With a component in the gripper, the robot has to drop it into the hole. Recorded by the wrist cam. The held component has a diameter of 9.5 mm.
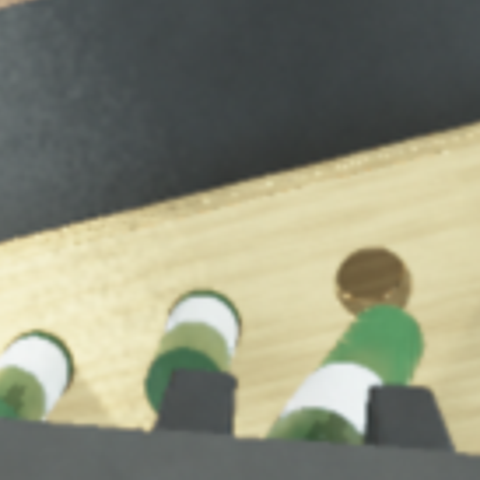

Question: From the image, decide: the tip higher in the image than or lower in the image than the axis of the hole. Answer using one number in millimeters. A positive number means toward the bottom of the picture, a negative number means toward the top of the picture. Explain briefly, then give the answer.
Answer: Tip at (385,342), hole at (373,285)
Gap along the axis ≈ 35.0 mm
Pushed straight in, it lands at (372,298)
Its miss has a component of 13.8 px toward the bottom of the picture
Scale that way ≈ 7.05 px/mm
Offset = 13.8 / 7.05 = 2.0 mm
Answer: +2.0
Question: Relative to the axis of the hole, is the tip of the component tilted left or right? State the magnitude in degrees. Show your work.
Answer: Tip at (385,342)
30 mm back along its center line: (355,392)
If it were straight, that would be at (400,392)
The difference has a component of 45.2 px left
At about 9.73 px/mm, that's 45.2 / 9.73 = 4.6 mm
Its rear end leans asin(4.6 / 30) = 9° that way, so its tip points right
Answer: 9° right
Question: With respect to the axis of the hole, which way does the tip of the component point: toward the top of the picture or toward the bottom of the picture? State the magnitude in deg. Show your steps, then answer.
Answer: Tip at (385,342)
30 mm back along its center line: (355,392)
If it were straight, that would be at (400,392)
The difference has a component of 1.8 px toward the bottom of the picture
At about 9.47 px/mm, that's 1.8 / 9.47 = 0.2 mm
Its rear end leans asin(0.2 / 30) = 0° that way
Answer: 0°
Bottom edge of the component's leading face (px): (385,377)
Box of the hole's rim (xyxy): [334, 246, 412, 323]
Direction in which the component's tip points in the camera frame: [0.25, -0.14, 0.96]
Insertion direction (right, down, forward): [0.09, -0.13, 0.99]
